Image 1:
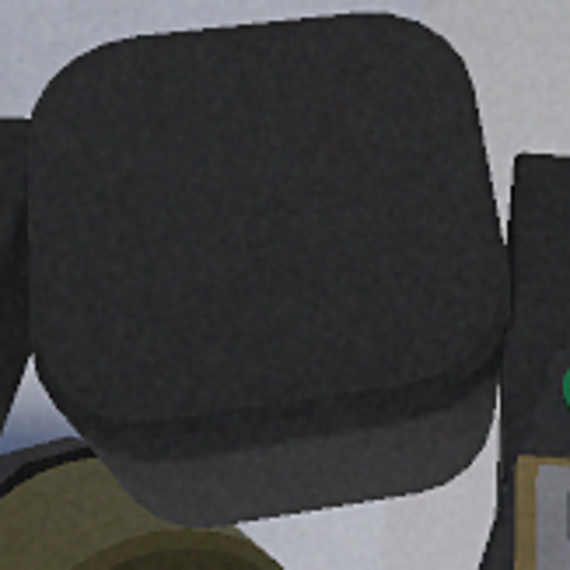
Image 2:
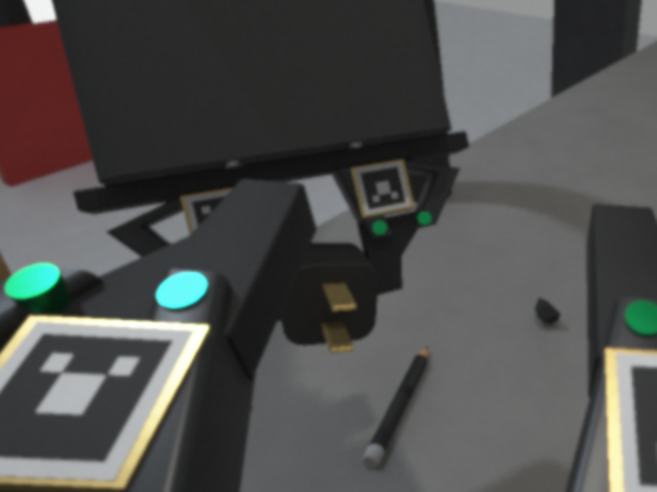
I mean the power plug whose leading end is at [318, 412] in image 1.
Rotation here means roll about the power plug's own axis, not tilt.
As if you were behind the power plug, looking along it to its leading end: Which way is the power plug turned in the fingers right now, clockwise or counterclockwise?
Counterclockwise
